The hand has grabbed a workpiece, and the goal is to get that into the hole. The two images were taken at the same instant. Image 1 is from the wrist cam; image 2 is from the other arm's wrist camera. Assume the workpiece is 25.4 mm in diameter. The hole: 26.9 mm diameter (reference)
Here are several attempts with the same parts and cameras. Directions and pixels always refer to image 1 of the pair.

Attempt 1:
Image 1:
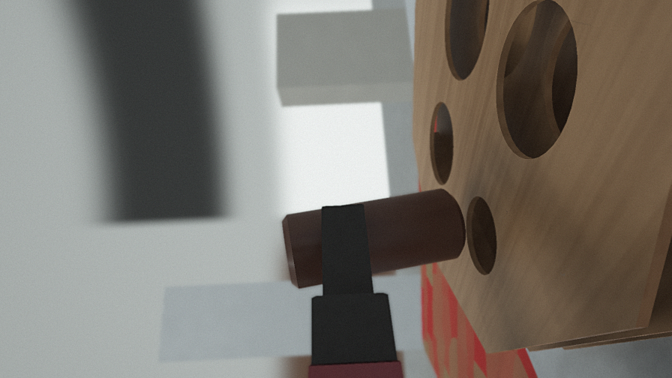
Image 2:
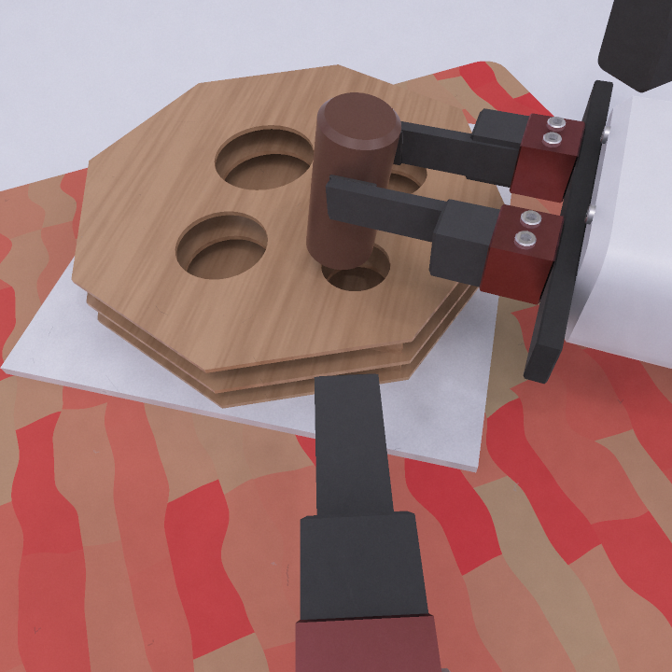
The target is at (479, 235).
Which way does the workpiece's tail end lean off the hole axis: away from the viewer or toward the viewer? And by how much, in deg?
6 degrees toward

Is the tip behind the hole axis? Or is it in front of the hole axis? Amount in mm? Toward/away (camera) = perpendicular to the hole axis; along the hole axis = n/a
4.0 mm behind
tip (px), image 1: (451, 222)
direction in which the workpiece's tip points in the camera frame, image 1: [0.98, -0.16, 0.12]

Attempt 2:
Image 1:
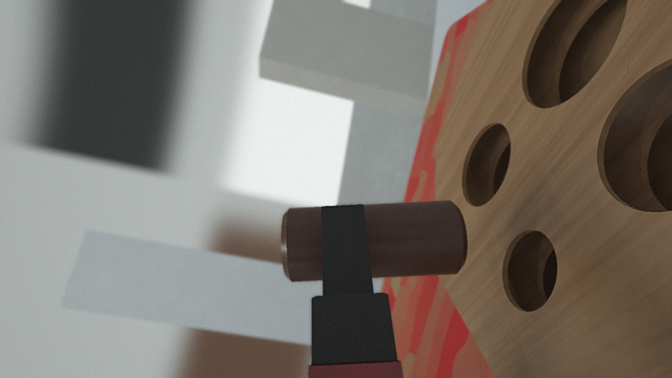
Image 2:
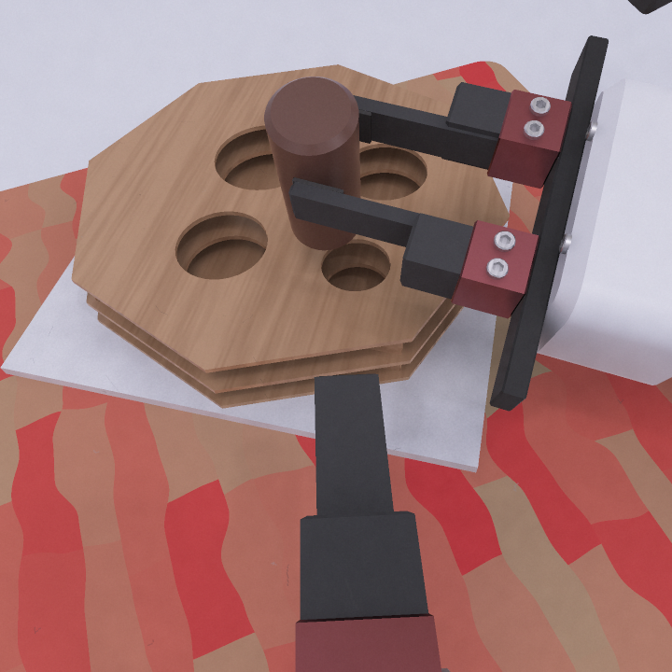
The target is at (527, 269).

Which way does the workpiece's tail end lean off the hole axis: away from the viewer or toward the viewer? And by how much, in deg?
9 degrees away

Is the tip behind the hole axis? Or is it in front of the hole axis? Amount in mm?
7.8 mm behind
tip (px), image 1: (456, 236)
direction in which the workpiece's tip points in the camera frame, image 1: [1.00, -0.05, 0.01]

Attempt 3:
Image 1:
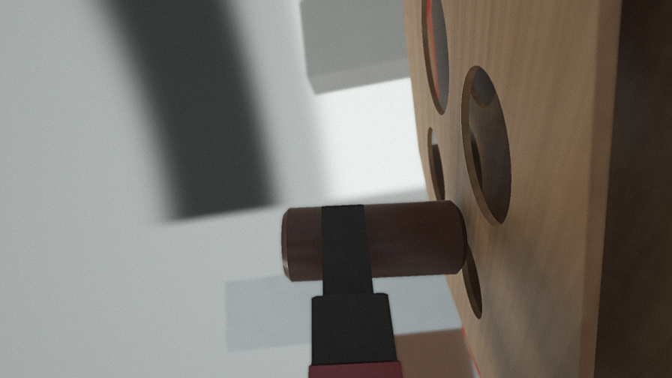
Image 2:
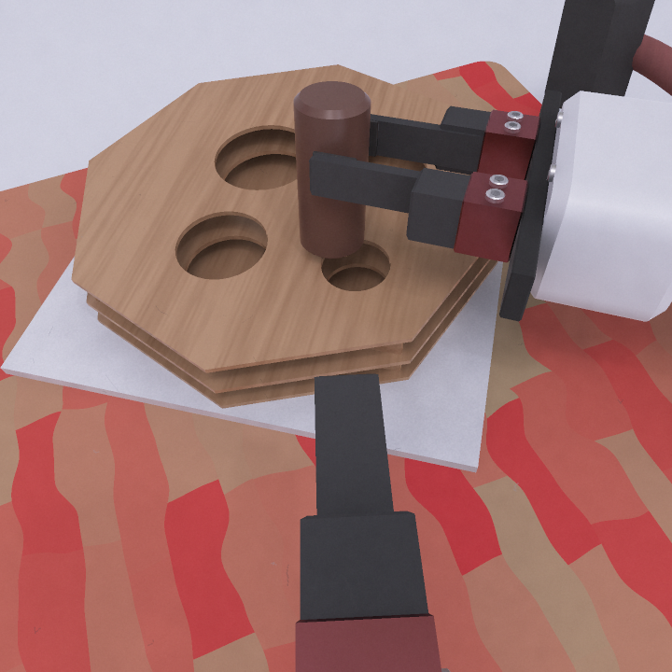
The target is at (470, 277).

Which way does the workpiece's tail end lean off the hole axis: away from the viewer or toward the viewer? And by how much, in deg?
8 degrees toward
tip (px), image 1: (456, 236)
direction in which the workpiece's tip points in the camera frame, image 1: [1.00, -0.05, 0.01]

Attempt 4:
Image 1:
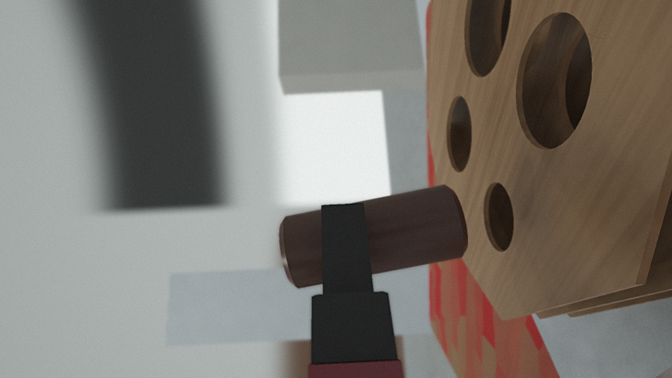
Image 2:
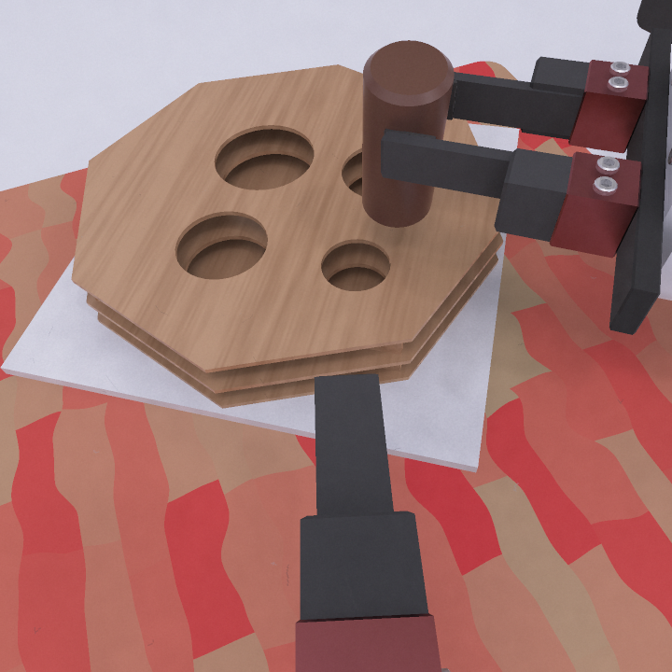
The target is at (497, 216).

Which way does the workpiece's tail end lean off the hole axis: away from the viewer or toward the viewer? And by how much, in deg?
4 degrees away

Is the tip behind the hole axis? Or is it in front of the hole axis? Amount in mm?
18.7 mm in front
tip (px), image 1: (456, 219)
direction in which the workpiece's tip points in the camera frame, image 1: [0.98, -0.20, -0.05]

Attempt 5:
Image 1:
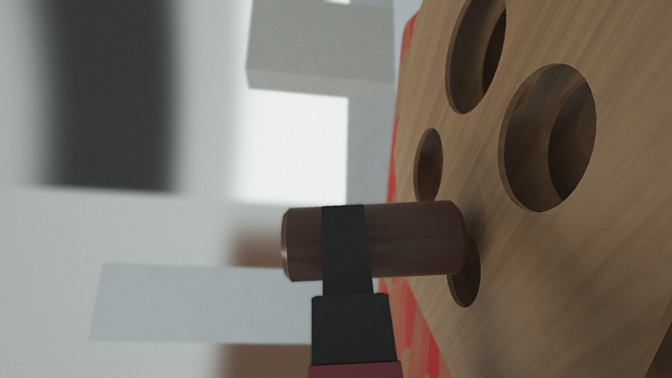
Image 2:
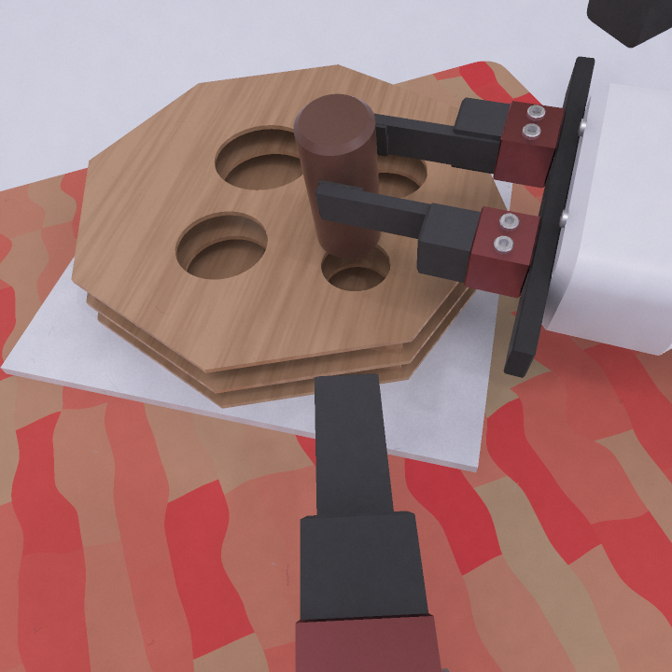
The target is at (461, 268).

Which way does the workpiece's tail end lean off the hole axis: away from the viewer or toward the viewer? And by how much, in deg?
8 degrees away

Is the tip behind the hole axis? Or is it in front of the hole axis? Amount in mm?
5.5 mm in front
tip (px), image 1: (456, 236)
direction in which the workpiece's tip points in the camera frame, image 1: [1.00, -0.05, 0.01]

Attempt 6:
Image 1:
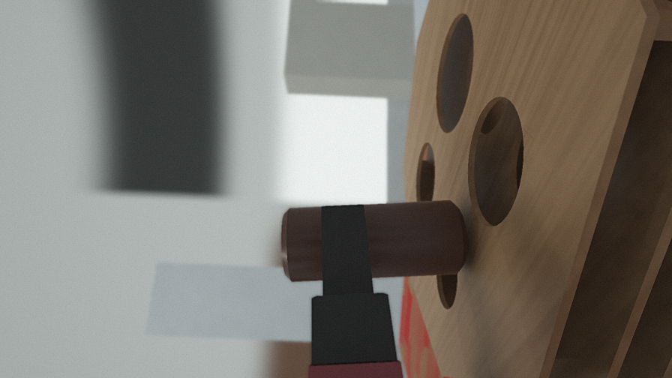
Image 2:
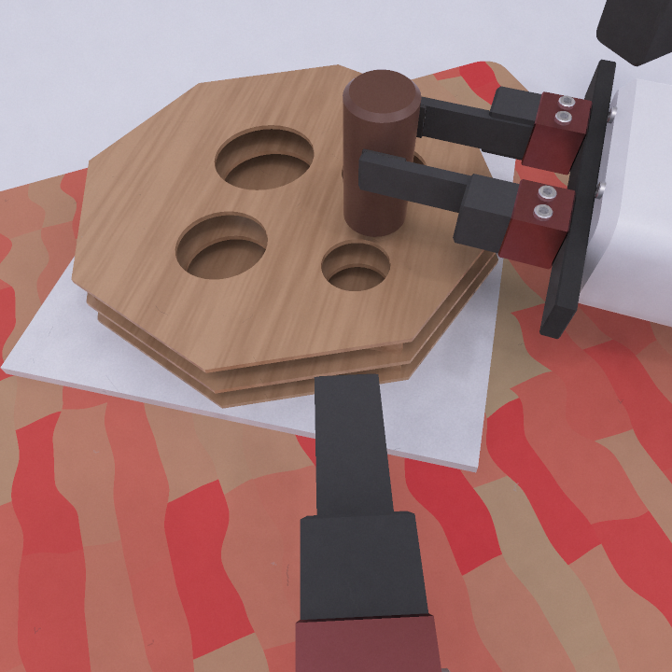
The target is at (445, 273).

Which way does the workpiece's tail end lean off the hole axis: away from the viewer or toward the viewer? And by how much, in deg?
1 degree away

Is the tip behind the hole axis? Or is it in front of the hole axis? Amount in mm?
20.9 mm in front
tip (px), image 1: (456, 236)
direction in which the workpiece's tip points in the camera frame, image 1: [1.00, -0.05, 0.01]
